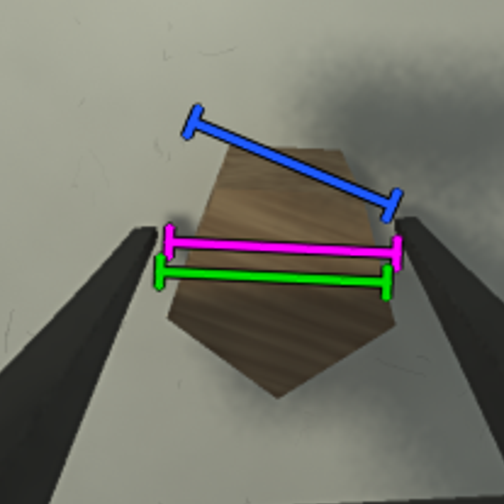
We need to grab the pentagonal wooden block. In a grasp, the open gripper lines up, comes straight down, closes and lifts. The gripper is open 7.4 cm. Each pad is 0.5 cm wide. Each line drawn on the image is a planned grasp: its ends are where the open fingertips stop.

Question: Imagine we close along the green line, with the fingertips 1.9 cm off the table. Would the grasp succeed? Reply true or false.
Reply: true
